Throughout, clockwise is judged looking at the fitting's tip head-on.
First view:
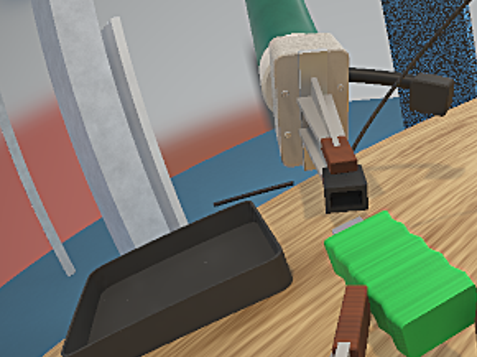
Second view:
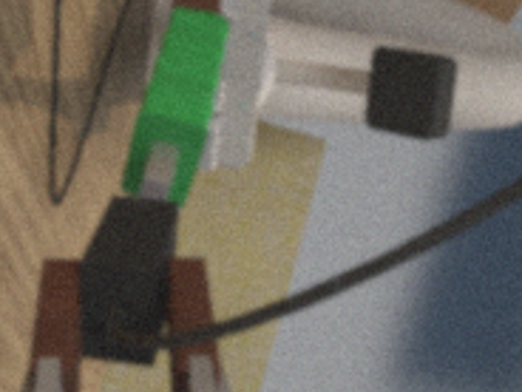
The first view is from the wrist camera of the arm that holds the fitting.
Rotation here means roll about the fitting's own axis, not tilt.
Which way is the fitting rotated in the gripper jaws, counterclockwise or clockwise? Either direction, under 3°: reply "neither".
Clockwise

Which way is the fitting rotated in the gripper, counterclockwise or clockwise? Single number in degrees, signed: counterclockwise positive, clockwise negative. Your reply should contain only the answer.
-11
